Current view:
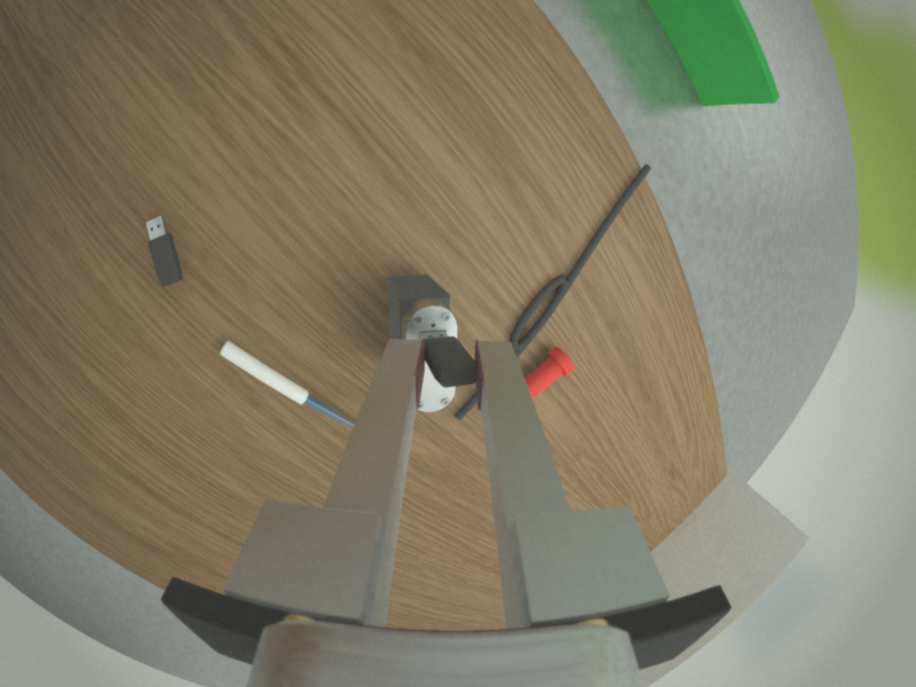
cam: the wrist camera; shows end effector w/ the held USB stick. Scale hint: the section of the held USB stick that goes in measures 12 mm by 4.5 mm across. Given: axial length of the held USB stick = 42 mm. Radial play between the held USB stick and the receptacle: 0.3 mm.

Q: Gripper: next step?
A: It's lined up and straight, so guide it straight in.
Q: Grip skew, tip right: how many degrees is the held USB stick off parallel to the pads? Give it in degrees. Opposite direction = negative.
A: -17
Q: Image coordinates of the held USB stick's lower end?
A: [432, 336]
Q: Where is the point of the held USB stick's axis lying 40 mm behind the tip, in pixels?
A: [458, 374]
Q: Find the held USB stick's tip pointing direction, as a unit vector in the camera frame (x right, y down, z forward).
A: [-0.30, -0.38, 0.88]
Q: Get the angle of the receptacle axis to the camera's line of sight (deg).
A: 25 degrees
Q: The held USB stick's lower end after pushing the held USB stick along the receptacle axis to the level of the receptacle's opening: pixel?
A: [432, 335]
